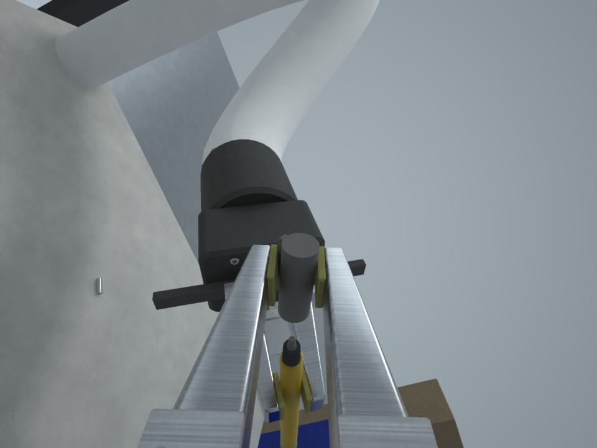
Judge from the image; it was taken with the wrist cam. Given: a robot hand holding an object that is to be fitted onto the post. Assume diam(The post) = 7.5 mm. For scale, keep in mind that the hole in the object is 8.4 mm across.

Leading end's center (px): (293, 310)
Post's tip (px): (292, 338)
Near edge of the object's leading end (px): (293, 323)
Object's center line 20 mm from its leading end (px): (298, 270)
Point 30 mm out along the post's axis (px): (293, 282)
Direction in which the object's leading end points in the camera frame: [-0.08, 0.79, 0.60]
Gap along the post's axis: 11.0 mm
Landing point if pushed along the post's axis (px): (293, 328)
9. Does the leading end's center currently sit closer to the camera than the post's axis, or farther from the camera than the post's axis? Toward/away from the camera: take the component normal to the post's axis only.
Farther
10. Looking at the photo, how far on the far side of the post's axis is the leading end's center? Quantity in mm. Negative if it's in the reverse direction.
4.3
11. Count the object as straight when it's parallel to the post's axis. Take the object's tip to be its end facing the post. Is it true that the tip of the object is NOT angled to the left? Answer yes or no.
no
